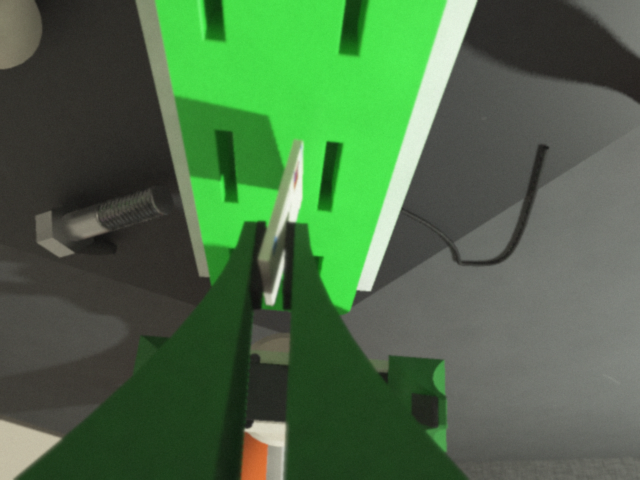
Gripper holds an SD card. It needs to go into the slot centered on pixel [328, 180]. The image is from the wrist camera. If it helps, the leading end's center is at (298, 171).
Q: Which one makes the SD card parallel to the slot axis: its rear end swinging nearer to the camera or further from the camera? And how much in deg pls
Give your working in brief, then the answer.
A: If it were straight, the SD card would be seen about 44° from end-on
It's seen about 53° from end-on
Its rear end leans 53 - 44 = 9° further from the camera, so its leading end points nearer to the camera
Answer: nearer, 9°
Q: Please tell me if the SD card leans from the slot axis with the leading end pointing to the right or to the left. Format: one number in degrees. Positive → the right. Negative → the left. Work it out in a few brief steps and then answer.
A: Leading end at (298, 171)
30 mm back along its center line: (269, 277)
If it were straight, that would be at (287, 270)
The difference has a component of 19.5 px to the left
At about 4.65 px/mm, that's 19.5 / 4.65 = 4.2 mm
Its rear end leans asin(4.2 / 30) = 8° that way, so its leading end points to the right
Answer: 8
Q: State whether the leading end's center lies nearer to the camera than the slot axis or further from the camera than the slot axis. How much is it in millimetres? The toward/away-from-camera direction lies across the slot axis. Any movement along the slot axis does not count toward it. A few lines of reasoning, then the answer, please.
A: Leading end at (298, 171), slot at (328, 180)
Gap along the axis ≈ 3.3 mm
Pushed straight in, it lands at (299, 162)
Its miss has a component of 15.2 px nearer to the camera
Scale that way ≈ 2.75 px/mm
Offset = 15.2 / 2.75 = 5.5 mm
Answer: nearer, 5.5 mm
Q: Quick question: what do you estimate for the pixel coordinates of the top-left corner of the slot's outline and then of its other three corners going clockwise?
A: (325, 141), (343, 143), (331, 212), (316, 211)
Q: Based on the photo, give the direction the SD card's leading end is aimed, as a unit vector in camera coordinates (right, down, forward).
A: [0.19, -0.84, 0.50]
